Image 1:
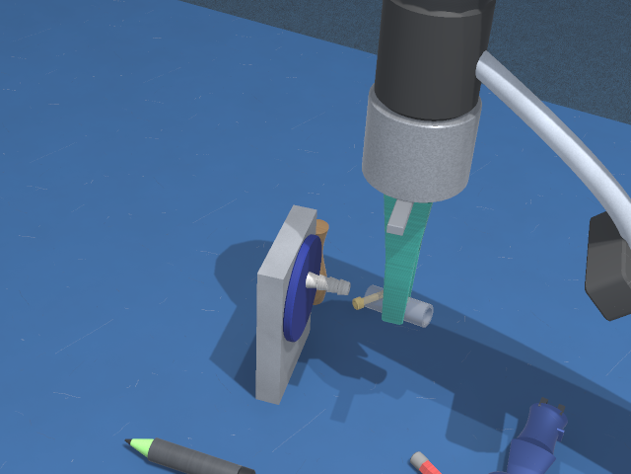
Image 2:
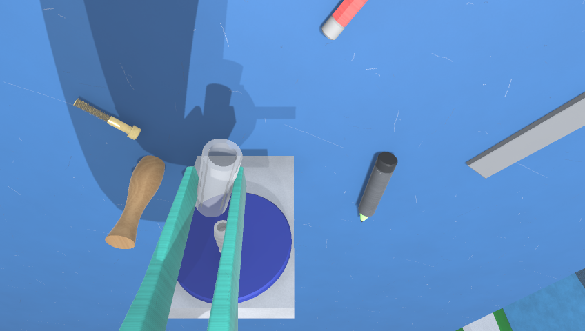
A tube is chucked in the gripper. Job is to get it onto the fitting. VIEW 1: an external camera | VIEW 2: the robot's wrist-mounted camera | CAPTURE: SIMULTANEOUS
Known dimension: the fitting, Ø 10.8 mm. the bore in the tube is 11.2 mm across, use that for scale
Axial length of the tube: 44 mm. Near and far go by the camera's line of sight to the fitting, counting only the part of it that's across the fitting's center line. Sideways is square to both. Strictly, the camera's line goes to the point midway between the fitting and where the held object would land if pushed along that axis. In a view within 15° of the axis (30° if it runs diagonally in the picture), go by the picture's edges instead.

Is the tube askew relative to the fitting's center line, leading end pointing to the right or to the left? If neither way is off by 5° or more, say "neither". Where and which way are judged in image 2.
left

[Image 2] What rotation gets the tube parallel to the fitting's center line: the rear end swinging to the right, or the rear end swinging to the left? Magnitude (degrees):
left, 13°

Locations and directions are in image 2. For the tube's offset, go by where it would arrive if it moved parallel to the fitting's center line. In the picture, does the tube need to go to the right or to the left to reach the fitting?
It needs to go to the right.

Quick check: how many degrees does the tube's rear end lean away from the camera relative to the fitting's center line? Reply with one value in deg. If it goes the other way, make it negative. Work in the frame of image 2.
-15

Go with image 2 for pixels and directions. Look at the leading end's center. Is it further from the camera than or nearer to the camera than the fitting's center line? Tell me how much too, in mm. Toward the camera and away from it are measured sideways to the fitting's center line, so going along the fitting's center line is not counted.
further, 7 mm

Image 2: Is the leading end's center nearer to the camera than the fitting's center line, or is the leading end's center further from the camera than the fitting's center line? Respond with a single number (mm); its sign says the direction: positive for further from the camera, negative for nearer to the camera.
+7
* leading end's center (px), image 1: [369, 296]
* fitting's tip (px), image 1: [349, 288]
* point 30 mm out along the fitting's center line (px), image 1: [392, 298]
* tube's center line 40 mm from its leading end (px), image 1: [422, 314]
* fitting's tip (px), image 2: [221, 226]
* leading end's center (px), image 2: [211, 203]
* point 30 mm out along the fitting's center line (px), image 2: [210, 192]
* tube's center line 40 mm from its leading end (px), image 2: [221, 160]
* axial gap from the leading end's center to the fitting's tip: 14 mm
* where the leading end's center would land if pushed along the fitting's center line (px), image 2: [216, 218]
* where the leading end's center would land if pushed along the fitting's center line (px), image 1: [349, 291]
